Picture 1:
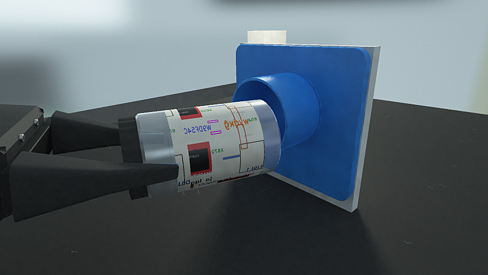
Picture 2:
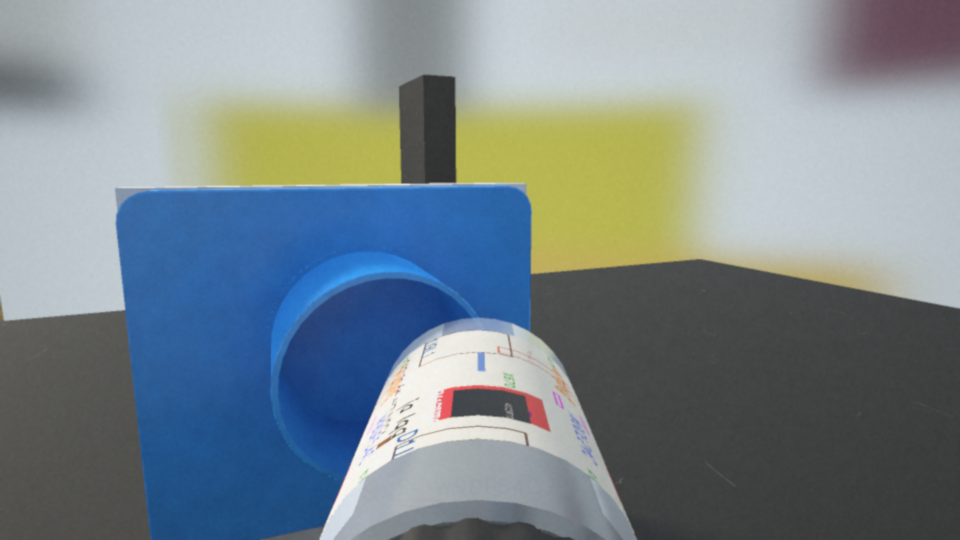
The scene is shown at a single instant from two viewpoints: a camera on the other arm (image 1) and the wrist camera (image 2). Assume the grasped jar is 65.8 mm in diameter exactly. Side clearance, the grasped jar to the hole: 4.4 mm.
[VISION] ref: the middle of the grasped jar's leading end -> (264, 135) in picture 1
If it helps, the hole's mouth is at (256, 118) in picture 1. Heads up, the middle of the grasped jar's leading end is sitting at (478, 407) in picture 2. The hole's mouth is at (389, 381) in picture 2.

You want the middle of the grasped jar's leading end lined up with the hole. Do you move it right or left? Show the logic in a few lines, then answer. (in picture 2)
Leading end at (478, 407), hole at (389, 381)
Gap along the axis ≈ 16.9 mm
Pushed straight in, it lands at (462, 389)
Its miss has a component of 73.8 px right
Scale that way ≈ 2.68 px/mm
Offset = 73.8 / 2.68 = 27.5 mm
Answer: Left
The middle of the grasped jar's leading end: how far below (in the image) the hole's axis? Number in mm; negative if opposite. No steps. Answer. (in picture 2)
7.2
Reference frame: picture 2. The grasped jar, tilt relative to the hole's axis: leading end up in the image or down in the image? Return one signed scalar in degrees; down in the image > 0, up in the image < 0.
-1
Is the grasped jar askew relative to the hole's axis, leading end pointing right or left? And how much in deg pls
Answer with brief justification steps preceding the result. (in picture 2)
Leading end at (478, 407)
50 mm back along its center line: (478, 491)
If it were straight, that would be at (543, 483)
The difference has a component of 61.8 px left
At about 3.6 px/mm, that's 61.8 / 3.6 = 17.2 mm
Its tail end leans asin(17.2 / 50) = 20° that way, so its leading end points right
Answer: 20° right
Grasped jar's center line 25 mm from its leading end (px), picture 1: (238, 140)
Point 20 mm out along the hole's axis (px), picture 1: (241, 122)
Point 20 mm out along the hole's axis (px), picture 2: (401, 403)
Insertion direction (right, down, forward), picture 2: [-0.34, -0.16, 0.93]
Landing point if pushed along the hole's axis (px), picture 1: (276, 131)
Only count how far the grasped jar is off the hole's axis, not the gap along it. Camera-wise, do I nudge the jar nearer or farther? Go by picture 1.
farther
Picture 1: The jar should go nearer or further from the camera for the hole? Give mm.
Further, 21.9 mm.
